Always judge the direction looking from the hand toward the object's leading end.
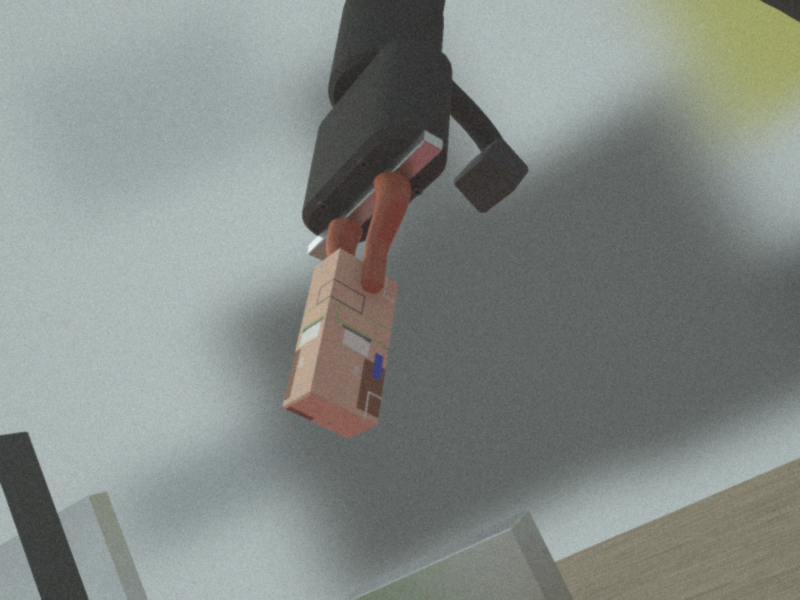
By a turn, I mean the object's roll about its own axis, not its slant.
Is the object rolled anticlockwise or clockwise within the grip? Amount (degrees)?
6° anticlockwise
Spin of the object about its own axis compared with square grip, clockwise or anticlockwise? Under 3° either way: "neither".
Anticlockwise
